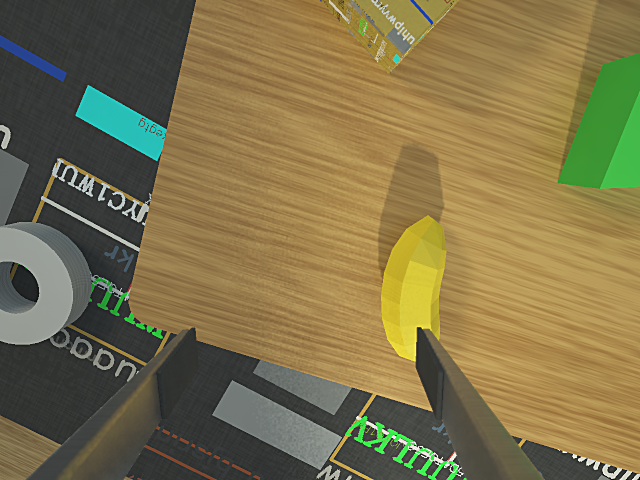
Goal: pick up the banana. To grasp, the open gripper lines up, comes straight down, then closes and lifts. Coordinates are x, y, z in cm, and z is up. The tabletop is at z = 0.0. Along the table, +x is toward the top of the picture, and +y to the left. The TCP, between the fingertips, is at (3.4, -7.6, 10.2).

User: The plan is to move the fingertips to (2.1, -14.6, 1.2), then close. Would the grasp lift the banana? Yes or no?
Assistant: Yes

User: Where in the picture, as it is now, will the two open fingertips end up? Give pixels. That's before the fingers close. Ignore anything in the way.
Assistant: (366, 296) and (504, 295)

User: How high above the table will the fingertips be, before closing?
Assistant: 1.2 cm
